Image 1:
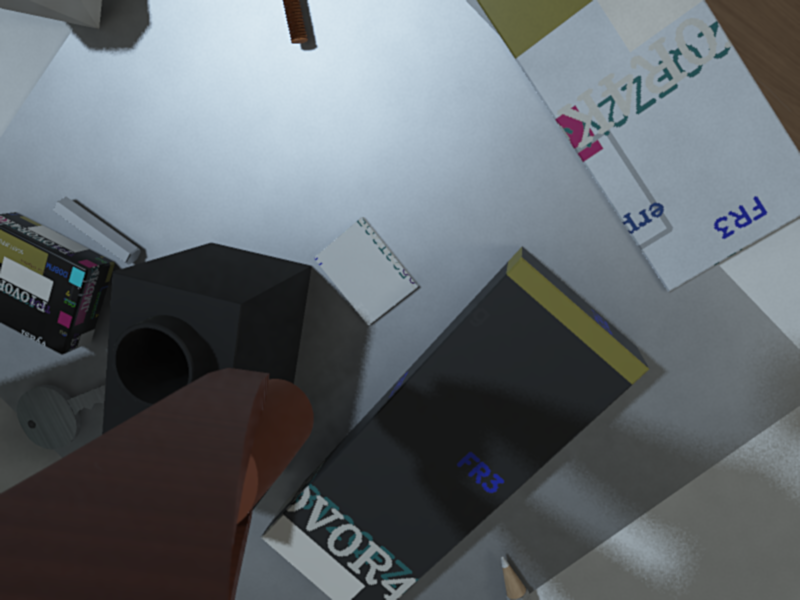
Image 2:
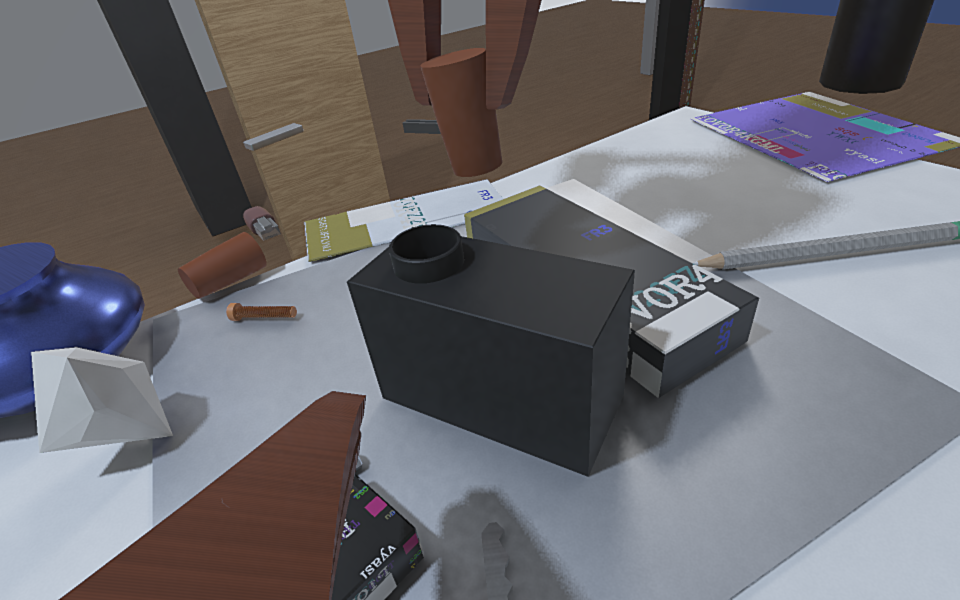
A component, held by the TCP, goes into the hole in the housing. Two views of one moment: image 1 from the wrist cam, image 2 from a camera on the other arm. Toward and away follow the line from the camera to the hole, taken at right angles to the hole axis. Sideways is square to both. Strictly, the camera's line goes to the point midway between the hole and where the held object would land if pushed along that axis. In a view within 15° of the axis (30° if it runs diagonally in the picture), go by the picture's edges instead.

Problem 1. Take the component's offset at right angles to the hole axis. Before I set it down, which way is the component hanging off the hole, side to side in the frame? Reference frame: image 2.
Right
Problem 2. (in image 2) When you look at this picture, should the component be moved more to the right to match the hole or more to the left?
left
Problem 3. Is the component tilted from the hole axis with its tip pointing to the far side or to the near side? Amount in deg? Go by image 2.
4 degrees to the near side
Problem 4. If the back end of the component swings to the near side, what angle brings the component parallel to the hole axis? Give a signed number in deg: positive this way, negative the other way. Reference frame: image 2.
+4
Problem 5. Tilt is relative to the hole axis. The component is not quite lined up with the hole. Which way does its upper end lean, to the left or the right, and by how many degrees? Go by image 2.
To the left, 6°
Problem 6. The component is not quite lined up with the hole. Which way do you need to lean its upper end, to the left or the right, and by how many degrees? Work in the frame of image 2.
To the right, 6°
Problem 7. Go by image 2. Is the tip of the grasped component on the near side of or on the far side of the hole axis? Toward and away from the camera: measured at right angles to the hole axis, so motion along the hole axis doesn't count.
Far side
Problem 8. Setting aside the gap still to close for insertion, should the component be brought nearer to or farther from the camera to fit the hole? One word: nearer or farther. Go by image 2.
nearer
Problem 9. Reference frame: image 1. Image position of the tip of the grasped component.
(277, 416)
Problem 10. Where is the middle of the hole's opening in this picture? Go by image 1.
(151, 366)
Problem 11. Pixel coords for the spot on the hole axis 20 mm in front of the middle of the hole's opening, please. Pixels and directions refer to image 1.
(106, 393)
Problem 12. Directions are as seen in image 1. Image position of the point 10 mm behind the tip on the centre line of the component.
(262, 427)
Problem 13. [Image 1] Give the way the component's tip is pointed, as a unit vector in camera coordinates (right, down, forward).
[0.18, -0.11, 0.98]
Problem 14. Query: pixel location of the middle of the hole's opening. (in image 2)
(424, 241)
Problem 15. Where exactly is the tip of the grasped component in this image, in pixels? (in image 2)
(478, 166)
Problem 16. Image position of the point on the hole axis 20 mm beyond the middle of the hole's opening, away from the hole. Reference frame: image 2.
(414, 188)
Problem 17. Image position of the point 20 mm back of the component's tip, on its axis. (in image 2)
(466, 115)
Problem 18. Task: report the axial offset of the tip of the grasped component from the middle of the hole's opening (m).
0.010
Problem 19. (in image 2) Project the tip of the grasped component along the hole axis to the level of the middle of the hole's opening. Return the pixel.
(480, 190)
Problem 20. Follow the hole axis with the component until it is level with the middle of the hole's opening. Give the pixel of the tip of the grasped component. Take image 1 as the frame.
(291, 401)
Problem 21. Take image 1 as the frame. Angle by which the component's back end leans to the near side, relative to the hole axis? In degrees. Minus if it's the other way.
+5
